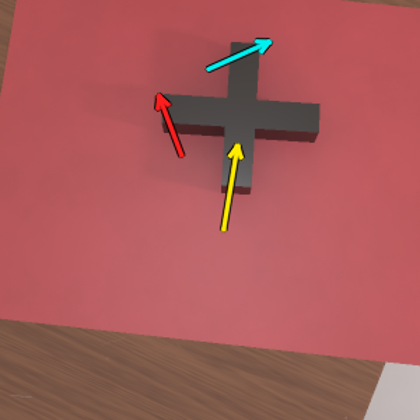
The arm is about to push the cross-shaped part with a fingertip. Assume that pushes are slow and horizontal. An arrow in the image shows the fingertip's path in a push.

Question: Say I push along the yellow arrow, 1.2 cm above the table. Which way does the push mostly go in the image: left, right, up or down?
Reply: up

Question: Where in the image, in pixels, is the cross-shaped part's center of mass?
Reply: [240, 118]

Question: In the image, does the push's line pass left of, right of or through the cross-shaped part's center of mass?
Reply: Through it

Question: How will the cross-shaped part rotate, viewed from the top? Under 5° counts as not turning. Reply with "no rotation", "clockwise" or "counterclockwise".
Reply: no rotation
